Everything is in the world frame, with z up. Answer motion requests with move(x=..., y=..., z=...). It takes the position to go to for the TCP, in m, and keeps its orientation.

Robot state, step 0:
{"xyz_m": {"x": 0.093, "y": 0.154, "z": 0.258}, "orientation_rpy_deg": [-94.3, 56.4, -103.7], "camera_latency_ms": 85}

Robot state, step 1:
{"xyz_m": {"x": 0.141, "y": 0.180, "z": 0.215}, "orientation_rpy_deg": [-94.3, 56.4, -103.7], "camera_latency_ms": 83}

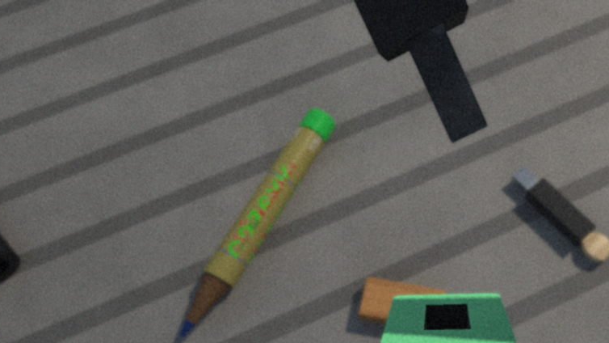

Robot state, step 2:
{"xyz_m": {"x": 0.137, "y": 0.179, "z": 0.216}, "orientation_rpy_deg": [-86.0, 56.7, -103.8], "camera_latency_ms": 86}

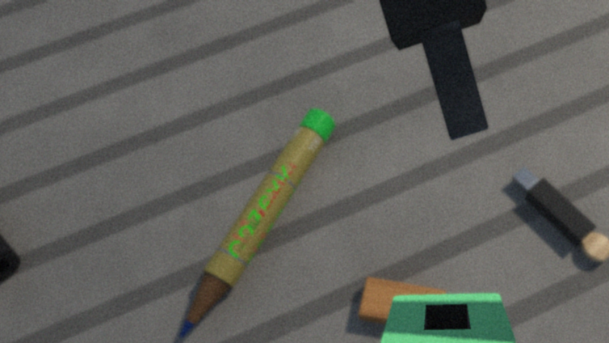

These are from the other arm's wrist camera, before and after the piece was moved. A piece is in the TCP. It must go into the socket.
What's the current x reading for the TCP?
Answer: 0.137
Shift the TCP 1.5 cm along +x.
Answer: move(x=0.152, y=0.179, z=0.216)
